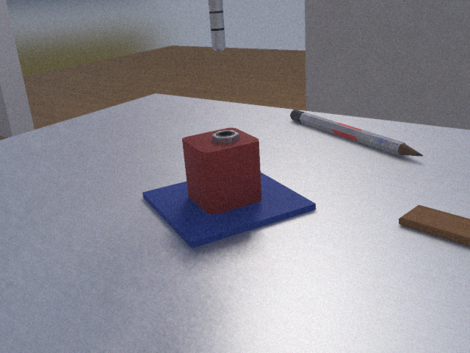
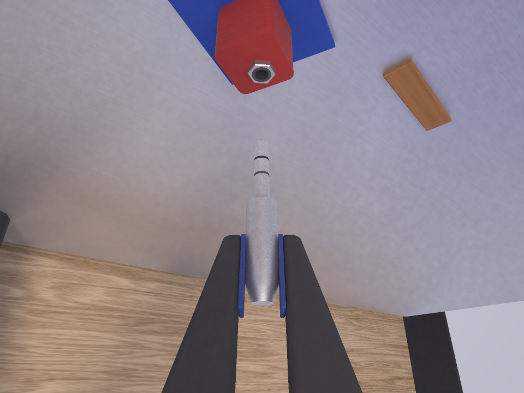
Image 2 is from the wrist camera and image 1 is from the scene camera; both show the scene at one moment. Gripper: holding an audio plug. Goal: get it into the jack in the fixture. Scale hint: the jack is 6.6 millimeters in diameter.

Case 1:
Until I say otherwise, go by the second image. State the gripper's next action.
It's lined up and straight, so slide it straight in.
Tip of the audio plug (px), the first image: [219, 50]
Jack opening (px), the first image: [225, 133]
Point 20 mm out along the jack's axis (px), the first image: [222, 93]
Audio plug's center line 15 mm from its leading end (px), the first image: [216, 16]
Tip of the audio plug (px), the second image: [261, 142]
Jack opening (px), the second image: [261, 74]
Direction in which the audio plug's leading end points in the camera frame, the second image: [0.00, -0.89, 0.46]
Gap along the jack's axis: 40.7 mm
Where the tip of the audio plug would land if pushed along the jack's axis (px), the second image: [261, 74]
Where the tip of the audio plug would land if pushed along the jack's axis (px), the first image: [225, 133]
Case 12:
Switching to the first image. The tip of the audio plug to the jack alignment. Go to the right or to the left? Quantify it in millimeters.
0.0 mm
